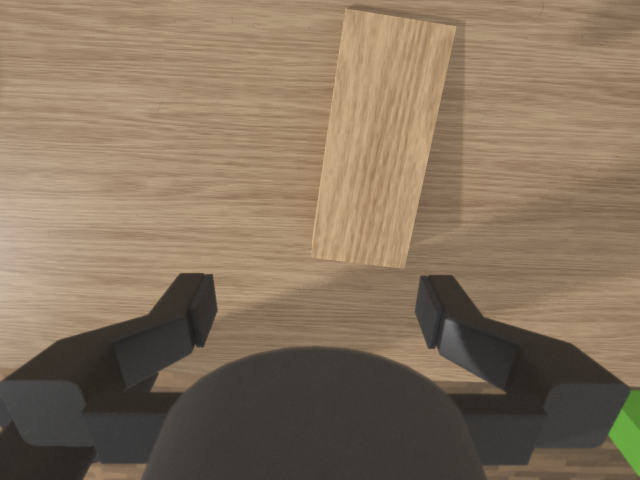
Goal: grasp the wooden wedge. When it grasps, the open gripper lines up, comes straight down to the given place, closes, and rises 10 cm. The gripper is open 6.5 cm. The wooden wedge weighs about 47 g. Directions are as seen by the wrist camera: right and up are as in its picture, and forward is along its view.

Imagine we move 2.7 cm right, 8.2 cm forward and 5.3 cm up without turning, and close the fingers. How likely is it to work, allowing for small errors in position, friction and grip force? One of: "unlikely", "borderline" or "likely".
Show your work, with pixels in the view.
Open fingertips: (307, 172) and (428, 173)
Their height above the table: 0.4 cm
Way in: clear.
The fingers overlap it by 1.2 cm from their tips.
Width at the pads: 5.3 cm
Once gripped, the pads press on it about 5° from head-on.
Weight: about 47 g
Center of mass: (370, 177), 0.1 cm horizontally from the middle of where it's gripped
The pads can hold that.
Answer: likely
